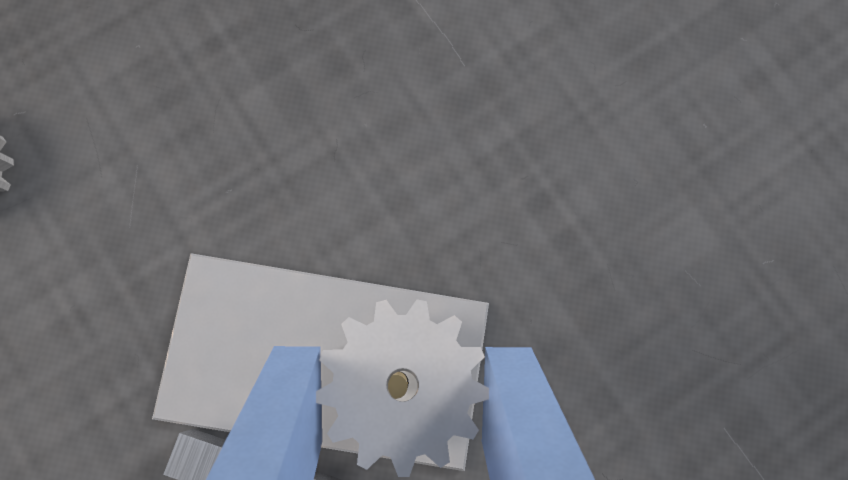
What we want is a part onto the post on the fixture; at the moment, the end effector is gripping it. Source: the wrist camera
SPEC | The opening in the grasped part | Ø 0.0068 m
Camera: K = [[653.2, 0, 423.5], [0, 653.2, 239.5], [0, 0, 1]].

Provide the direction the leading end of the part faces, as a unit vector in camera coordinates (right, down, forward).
[-0.03, 0.23, 0.97]

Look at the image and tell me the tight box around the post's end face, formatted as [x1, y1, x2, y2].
[384, 374, 407, 398]

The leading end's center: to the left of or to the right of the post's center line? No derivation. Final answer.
right

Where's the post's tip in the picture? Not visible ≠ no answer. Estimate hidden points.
x=396, y=386

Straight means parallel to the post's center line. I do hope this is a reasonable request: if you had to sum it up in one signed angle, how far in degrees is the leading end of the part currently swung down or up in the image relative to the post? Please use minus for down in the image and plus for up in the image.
-3°

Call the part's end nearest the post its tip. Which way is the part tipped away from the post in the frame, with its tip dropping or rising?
dropping

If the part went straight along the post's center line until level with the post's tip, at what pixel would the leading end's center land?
x=402, y=383

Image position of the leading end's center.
x=402, y=386

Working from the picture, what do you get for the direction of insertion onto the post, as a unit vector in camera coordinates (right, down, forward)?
[-0.03, 0.18, 0.98]

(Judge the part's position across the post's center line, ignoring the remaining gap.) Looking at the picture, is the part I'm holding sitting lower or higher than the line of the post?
higher
